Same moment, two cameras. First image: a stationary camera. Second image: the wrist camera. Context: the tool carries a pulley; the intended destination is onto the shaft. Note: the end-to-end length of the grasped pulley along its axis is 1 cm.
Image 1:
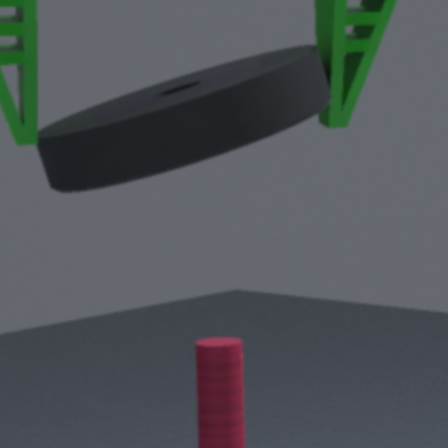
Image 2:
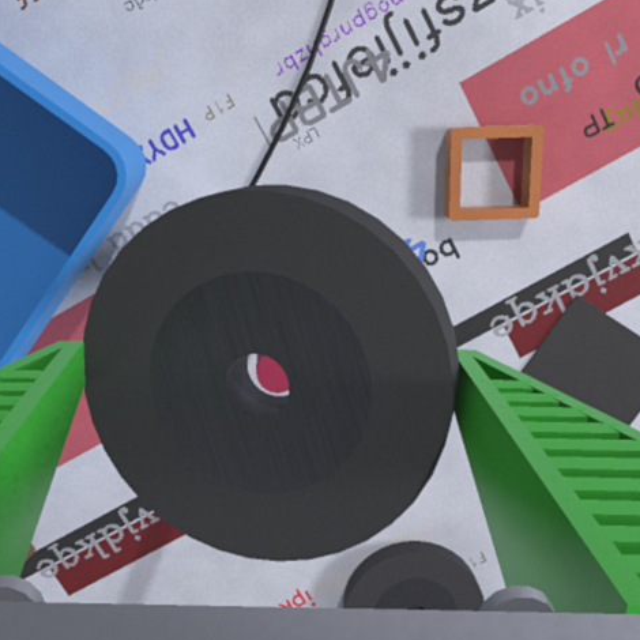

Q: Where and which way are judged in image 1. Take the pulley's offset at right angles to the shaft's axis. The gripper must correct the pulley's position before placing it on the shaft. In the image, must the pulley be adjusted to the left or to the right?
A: To the right

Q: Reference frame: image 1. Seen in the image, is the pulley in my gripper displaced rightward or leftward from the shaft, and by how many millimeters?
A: Leftward, 3.6 mm

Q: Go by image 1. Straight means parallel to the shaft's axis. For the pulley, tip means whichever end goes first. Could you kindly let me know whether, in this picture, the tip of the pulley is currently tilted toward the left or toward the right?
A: The tip is tilted toward the right.

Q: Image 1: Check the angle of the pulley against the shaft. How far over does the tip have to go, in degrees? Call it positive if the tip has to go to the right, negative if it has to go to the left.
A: -16°

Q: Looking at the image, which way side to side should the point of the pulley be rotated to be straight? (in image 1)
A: Left

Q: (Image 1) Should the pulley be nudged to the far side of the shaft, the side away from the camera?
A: No

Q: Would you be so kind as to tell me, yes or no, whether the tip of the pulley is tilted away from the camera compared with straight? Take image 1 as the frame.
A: Yes

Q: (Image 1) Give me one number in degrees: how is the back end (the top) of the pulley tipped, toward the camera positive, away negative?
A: +5°

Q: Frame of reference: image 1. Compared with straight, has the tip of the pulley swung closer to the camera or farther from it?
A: farther
